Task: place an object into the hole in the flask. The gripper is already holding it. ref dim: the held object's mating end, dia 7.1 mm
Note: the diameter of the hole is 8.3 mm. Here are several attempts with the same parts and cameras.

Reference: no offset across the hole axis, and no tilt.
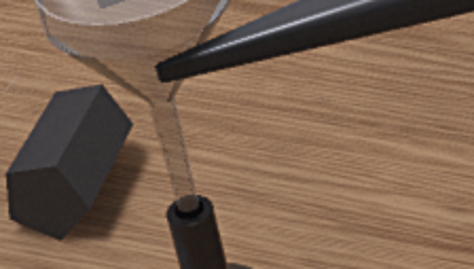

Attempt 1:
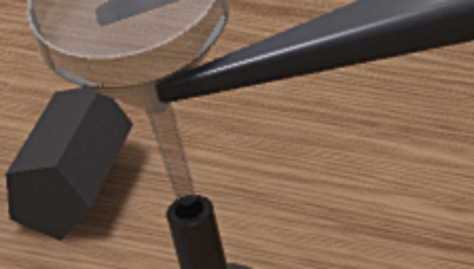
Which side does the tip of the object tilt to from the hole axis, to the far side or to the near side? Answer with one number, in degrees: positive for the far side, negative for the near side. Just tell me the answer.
8
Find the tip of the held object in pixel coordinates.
(186, 197)
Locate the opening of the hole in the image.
(189, 209)

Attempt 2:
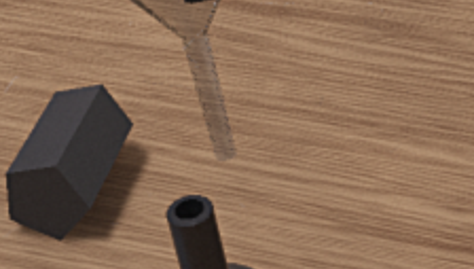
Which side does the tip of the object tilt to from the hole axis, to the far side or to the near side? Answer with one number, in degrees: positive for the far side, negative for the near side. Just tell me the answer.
-12
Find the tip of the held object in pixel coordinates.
(226, 155)
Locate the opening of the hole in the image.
(189, 209)

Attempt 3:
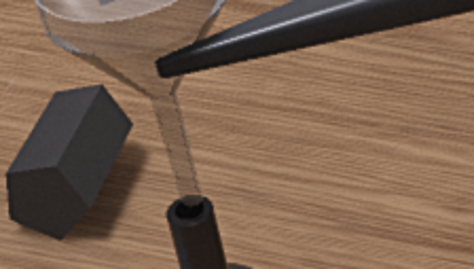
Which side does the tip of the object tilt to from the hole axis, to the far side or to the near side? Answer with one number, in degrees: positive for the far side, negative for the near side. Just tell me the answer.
0
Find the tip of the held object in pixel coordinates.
(192, 199)
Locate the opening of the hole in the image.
(189, 209)

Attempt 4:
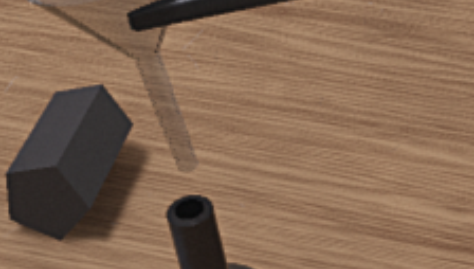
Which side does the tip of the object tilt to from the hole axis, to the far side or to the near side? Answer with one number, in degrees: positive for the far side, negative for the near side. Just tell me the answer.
-6
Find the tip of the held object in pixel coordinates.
(188, 166)
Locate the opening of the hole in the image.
(189, 209)
